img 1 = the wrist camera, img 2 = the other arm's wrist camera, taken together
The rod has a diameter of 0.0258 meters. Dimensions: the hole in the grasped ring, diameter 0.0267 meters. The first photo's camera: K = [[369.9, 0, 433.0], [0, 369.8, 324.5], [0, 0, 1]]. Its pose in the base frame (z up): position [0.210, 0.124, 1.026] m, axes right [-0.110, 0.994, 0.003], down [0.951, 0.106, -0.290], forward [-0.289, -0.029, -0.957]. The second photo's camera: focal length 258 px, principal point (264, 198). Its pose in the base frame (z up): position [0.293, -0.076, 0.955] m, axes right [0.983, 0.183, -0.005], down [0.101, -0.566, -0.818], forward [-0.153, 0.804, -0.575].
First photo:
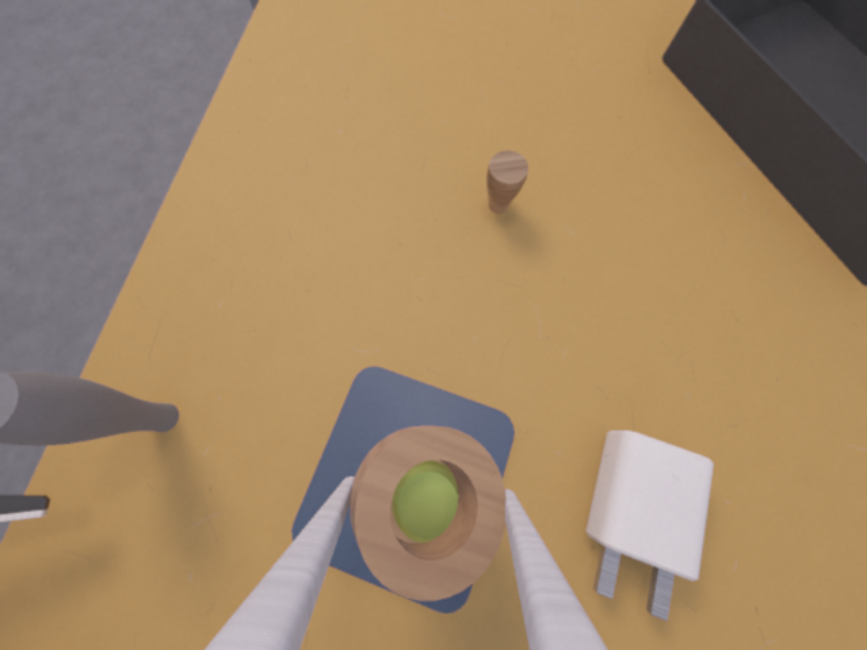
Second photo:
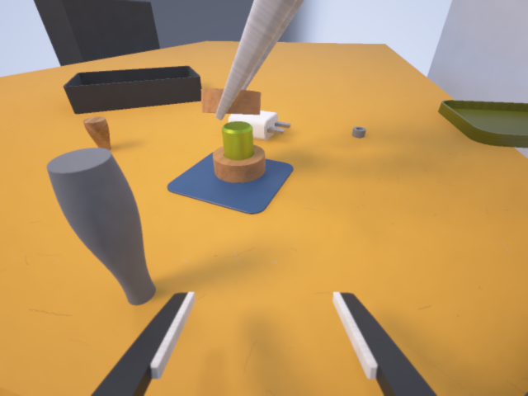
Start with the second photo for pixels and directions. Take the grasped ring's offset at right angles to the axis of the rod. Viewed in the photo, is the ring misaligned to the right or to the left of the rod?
Left

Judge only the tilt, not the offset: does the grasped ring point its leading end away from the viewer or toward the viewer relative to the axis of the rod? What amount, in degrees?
Toward, 16°

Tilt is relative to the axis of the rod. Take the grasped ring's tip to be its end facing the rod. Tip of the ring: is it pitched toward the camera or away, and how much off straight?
Toward, 16°

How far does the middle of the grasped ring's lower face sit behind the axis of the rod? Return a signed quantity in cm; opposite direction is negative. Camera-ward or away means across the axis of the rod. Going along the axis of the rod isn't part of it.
-0.16

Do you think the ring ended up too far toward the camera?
Yes
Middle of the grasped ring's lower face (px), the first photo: (420, 498)
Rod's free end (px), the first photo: (427, 504)
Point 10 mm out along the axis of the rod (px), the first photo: (427, 509)
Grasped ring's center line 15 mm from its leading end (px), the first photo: (434, 507)
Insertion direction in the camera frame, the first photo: [0.00, 0.29, 0.96]
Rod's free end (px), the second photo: (237, 125)
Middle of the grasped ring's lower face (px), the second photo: (231, 113)
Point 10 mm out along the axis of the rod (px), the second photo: (236, 113)
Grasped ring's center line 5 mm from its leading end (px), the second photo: (231, 107)
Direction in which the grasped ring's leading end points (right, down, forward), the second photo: [-0.04, 0.95, 0.31]
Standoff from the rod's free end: 1.03 cm
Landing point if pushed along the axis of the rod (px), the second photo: (232, 126)
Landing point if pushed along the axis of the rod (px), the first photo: (421, 493)

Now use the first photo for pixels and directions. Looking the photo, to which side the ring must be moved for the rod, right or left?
Right

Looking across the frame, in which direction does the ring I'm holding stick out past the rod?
To the left.

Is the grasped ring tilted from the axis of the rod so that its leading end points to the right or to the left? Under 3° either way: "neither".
Left

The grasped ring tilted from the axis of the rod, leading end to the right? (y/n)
No
